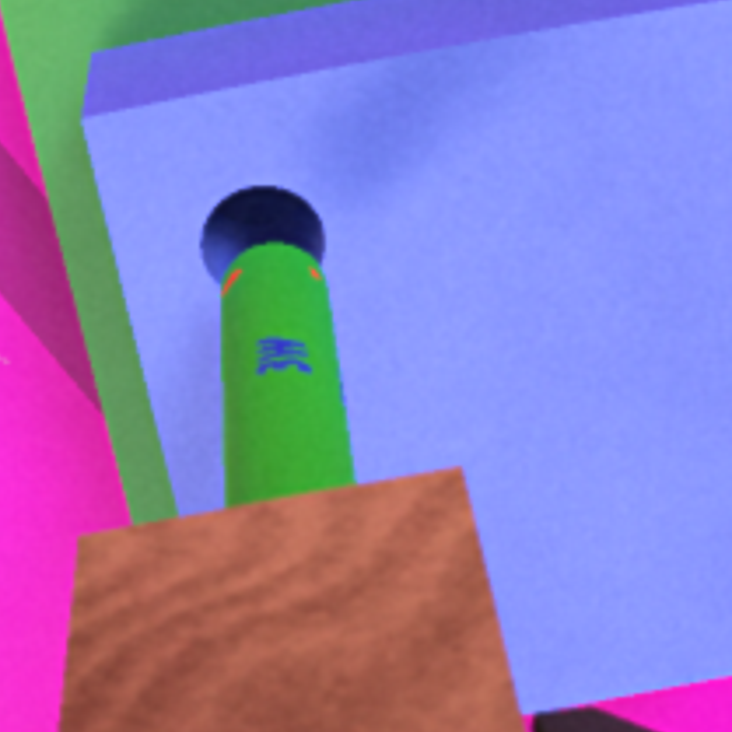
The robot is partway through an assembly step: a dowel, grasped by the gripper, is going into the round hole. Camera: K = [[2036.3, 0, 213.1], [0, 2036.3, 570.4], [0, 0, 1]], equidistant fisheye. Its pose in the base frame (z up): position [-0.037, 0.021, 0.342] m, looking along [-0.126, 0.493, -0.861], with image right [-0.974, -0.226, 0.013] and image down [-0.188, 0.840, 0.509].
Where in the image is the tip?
(274, 294)

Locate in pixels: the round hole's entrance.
(263, 243)

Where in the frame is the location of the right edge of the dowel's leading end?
(328, 289)

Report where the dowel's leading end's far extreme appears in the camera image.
(279, 343)

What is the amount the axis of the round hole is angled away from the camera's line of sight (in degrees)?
22 degrees

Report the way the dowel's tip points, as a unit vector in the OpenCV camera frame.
[-0.01, -0.50, 0.86]

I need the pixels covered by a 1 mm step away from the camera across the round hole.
11.5

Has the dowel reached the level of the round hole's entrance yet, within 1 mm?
No

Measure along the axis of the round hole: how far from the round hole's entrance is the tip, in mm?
8.8 mm

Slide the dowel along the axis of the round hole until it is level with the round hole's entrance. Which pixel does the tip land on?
(269, 251)

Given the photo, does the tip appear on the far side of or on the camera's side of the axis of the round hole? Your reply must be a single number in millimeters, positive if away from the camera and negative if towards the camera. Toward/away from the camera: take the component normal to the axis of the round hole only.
+0.7

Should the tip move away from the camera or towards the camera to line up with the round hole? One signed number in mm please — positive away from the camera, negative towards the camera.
-0.7

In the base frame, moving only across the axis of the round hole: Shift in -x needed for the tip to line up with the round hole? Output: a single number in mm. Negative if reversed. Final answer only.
-0.7

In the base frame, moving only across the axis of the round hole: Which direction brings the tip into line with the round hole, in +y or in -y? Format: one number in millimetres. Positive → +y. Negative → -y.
-0.5

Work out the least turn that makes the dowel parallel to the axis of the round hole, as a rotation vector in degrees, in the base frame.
[0, -1, 0]

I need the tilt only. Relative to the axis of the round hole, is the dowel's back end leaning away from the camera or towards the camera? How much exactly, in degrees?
0 degrees

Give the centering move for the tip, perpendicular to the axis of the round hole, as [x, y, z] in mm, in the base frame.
[0.7, -0.5, 0.0]
